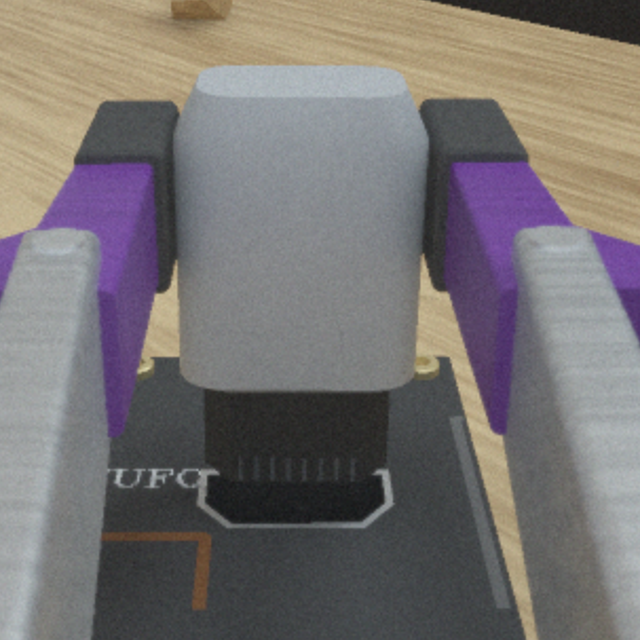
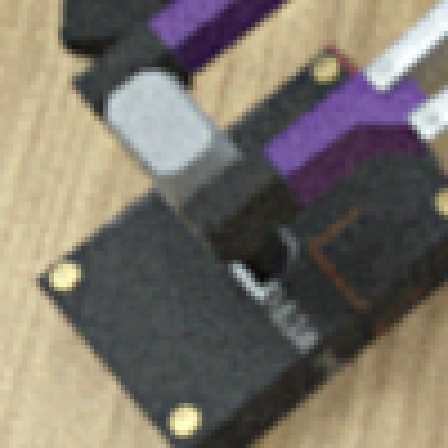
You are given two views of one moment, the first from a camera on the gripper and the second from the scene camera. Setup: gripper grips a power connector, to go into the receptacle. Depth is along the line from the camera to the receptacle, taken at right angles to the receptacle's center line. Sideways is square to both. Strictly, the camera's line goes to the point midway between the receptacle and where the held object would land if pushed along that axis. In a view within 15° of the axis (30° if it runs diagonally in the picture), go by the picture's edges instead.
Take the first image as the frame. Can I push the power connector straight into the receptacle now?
Yes. It's lined up and straight, so slide it straight in.

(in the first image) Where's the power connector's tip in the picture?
(295, 460)

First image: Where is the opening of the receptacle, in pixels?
(295, 498)

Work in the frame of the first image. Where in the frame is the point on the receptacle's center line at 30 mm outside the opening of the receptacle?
(295, 299)

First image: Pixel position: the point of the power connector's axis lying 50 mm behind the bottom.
(301, 98)

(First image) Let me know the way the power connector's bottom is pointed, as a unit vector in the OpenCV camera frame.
[-0.01, 0.92, 0.40]

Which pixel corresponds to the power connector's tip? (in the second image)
(240, 226)

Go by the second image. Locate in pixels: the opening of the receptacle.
(249, 238)

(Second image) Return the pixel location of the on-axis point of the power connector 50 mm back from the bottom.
(162, 126)

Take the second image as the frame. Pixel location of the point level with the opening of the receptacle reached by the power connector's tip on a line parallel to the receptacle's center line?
(249, 238)

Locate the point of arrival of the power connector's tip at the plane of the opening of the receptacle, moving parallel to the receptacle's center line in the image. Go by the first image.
(295, 498)

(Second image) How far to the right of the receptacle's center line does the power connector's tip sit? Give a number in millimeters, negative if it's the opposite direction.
0.0
